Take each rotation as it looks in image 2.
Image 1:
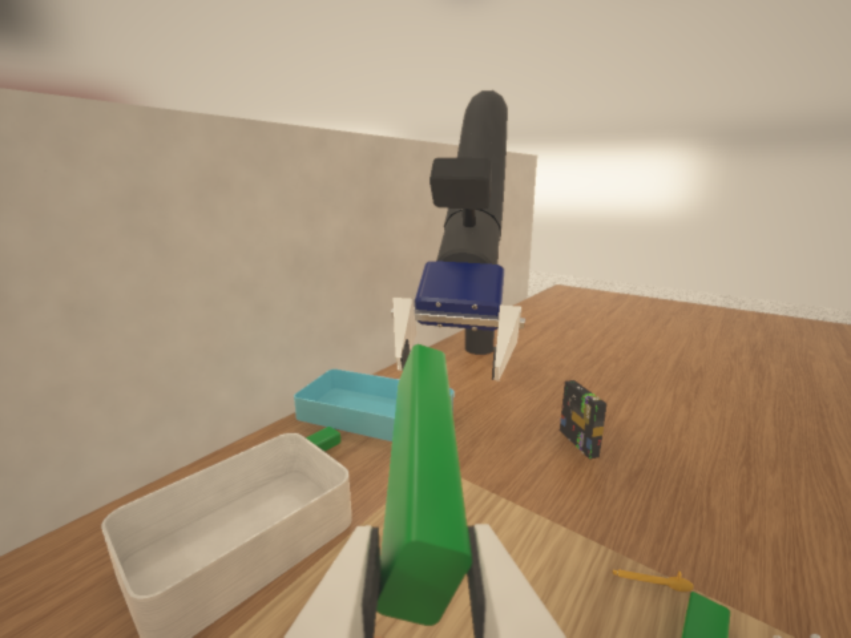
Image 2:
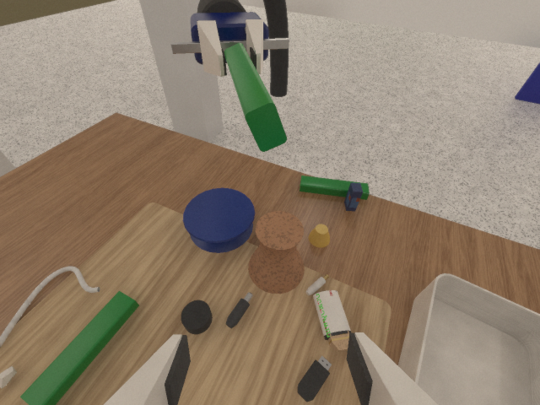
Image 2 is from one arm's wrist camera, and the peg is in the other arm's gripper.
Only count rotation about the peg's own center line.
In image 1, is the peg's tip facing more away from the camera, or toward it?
away
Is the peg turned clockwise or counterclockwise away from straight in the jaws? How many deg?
21° counterclockwise
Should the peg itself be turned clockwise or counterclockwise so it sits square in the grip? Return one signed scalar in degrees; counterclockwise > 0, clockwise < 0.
-21
